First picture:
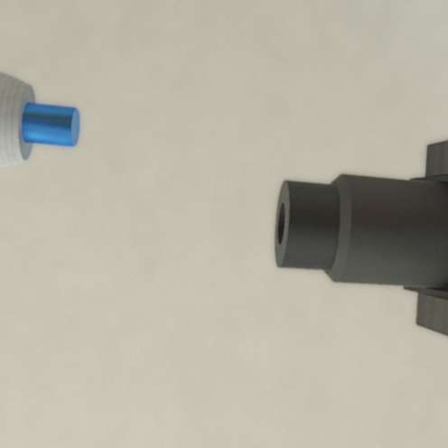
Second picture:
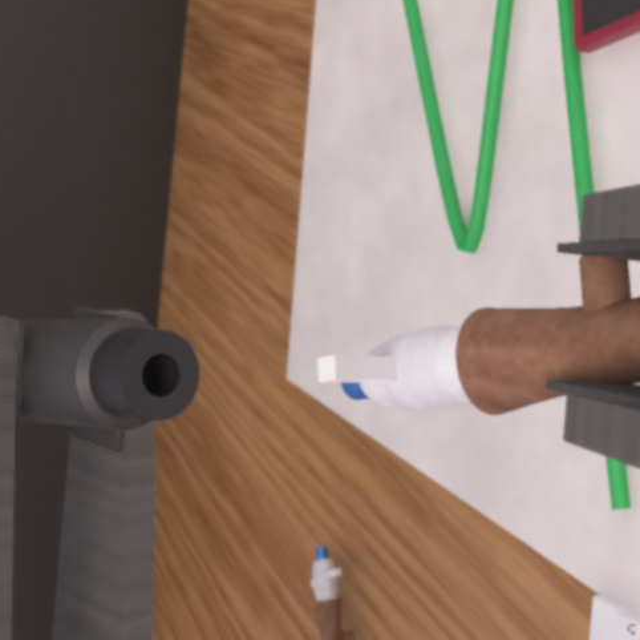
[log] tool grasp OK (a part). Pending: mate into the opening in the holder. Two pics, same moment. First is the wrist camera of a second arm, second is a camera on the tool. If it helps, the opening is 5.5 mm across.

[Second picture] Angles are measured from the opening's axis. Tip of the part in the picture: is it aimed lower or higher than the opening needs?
lower

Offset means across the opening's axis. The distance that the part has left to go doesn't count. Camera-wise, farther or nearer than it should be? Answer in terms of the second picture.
Farther
